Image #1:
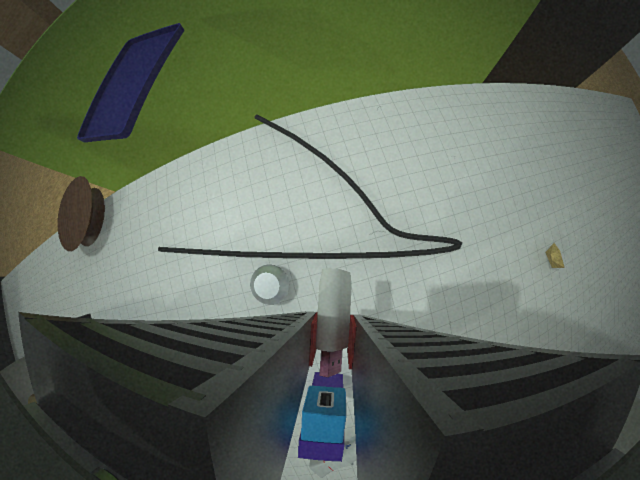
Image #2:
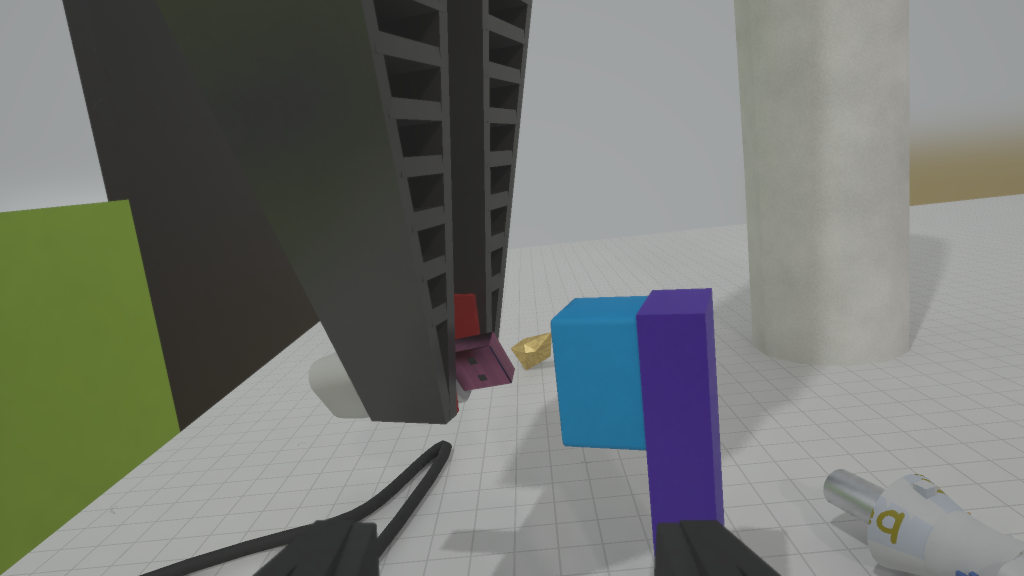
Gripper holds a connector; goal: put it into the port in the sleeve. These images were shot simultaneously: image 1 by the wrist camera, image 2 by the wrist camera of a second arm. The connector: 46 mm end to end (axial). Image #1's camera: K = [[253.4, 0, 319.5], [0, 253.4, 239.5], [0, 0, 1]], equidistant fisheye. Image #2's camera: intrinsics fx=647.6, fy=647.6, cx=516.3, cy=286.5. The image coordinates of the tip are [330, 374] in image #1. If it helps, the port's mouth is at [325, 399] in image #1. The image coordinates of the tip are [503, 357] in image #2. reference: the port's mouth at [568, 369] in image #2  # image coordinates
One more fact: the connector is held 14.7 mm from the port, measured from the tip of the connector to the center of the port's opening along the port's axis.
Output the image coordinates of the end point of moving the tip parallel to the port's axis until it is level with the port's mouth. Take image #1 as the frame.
[328, 401]
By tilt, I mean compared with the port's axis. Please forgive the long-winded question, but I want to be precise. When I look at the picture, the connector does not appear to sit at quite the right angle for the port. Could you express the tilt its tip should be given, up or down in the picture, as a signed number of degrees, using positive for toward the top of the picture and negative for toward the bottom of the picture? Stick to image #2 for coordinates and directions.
-9°
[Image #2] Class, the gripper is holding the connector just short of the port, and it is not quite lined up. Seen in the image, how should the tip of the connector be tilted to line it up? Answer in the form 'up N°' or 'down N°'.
down 9°
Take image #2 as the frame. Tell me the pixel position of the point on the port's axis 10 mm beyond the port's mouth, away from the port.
[523, 368]
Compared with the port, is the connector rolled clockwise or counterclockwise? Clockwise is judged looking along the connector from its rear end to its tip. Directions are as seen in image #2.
Clockwise
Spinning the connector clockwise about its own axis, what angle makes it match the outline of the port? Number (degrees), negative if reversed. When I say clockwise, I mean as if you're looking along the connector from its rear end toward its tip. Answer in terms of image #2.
-28
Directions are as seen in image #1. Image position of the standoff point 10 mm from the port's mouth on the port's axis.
[327, 380]
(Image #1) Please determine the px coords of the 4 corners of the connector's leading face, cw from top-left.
[318, 375], [332, 370], [341, 372], [328, 377]
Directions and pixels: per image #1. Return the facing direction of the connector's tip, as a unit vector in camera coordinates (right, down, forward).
[-0.06, 0.97, -0.25]
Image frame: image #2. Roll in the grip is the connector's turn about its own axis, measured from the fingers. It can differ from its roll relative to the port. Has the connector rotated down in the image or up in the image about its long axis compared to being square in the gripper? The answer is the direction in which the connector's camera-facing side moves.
Down
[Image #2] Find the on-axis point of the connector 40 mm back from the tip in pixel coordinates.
[351, 385]
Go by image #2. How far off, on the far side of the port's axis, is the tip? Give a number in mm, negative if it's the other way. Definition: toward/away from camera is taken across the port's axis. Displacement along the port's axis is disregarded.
+0.4
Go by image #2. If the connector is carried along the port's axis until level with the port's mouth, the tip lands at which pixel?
[569, 357]
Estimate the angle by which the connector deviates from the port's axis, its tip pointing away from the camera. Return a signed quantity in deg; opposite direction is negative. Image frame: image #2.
-2
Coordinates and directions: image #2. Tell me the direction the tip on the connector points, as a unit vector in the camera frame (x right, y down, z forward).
[0.91, -0.20, -0.36]
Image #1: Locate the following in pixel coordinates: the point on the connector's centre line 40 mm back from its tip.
[336, 285]
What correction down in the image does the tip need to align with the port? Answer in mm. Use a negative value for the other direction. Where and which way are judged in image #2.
+2.3
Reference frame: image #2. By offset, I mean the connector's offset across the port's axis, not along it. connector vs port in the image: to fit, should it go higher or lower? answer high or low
low
